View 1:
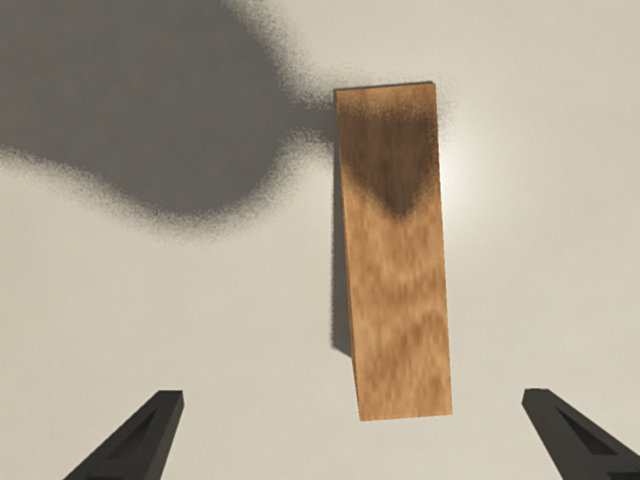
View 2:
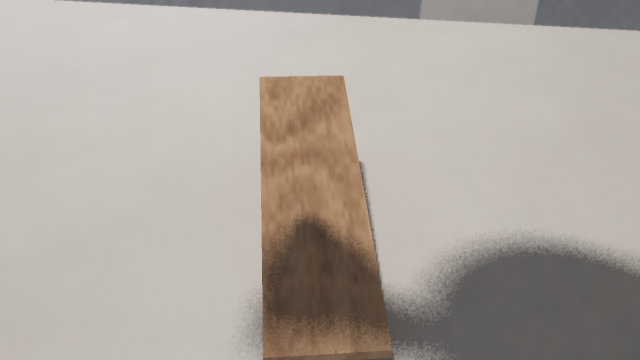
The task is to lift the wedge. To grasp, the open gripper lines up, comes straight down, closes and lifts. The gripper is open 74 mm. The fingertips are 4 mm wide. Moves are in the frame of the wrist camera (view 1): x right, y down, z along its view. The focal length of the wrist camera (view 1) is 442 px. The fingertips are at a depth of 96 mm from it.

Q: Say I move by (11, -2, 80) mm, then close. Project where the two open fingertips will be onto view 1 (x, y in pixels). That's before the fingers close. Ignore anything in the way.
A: (273, 321) and (458, 321)

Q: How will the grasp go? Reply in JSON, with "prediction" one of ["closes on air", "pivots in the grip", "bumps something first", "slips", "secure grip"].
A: {"prediction": "secure grip"}
